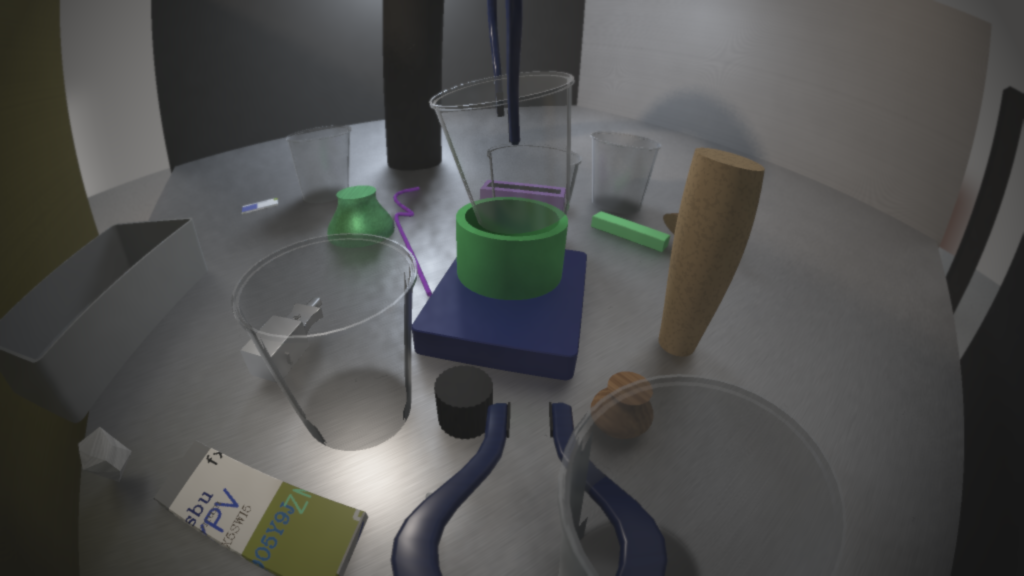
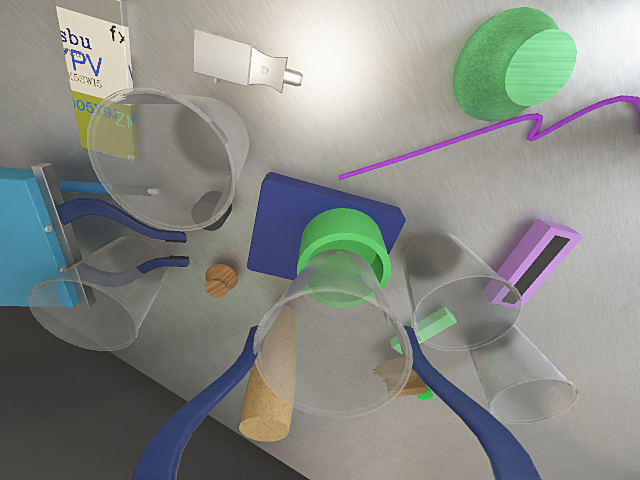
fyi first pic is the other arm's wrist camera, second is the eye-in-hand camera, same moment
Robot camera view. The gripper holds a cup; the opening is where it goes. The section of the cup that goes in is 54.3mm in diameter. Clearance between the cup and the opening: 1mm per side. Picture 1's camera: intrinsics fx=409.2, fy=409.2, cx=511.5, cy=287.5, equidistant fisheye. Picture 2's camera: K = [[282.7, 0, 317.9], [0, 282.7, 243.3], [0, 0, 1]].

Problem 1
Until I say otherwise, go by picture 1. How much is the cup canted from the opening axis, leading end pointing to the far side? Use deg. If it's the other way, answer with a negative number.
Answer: 6
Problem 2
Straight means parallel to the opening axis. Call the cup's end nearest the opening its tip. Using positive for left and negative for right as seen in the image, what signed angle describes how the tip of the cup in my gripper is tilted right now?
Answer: -12°
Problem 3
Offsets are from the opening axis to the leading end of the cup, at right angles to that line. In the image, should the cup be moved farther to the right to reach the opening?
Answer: No
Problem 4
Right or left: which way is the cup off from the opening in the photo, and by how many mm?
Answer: Right, 6 mm
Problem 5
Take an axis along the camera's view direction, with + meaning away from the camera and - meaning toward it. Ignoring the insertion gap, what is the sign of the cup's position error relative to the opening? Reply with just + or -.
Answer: -
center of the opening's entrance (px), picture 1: (512, 216)
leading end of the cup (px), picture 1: (522, 209)
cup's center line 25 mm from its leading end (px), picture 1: (516, 169)
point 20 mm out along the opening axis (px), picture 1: (513, 184)
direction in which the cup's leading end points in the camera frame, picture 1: [0.16, 0.77, 0.62]
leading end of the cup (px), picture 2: (337, 285)
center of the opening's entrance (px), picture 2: (343, 273)
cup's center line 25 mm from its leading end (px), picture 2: (335, 304)
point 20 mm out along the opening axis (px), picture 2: (345, 292)
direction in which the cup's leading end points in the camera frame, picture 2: [0.11, -0.34, 0.94]
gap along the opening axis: 6 mm
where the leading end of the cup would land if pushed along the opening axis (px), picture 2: (337, 279)
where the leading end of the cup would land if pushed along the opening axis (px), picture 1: (522, 219)
